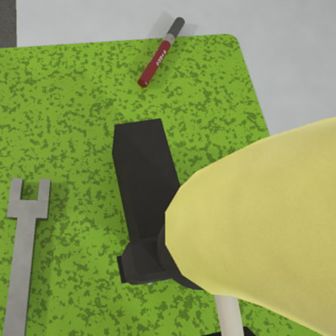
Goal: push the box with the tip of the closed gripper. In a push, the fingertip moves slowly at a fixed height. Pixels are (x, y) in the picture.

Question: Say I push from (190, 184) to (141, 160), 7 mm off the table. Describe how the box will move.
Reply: It slides, and turns counterclockwise by about 30° (seen from above).
